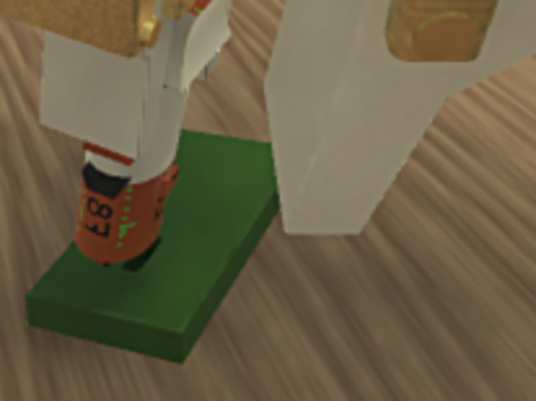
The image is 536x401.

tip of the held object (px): (114, 248)
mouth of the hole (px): (142, 253)
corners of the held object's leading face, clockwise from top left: (120, 229), (134, 235), (108, 268), (94, 262)
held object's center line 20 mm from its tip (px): (127, 174)
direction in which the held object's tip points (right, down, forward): [-0.10, 0.75, 0.65]
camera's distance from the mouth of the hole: 24.2 cm
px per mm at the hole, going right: 4.4
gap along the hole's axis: 9.0 mm
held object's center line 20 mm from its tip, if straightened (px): (109, 167)
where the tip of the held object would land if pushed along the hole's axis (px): (116, 282)
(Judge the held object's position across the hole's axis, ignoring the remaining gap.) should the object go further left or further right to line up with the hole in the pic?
further right
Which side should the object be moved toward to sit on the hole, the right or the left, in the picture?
right
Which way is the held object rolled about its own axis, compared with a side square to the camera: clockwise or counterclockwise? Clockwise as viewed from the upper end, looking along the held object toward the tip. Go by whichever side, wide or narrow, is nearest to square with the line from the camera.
clockwise
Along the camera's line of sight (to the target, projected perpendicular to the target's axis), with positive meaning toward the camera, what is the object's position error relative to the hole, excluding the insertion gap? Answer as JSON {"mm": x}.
{"mm": 11.2}
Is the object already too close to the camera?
Yes
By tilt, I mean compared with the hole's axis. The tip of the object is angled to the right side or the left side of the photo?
It is angled to the left side.
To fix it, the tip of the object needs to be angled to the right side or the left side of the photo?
It needs to be angled to the right side.
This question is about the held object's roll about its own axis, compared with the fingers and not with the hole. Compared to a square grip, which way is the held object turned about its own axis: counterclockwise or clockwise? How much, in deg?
0°
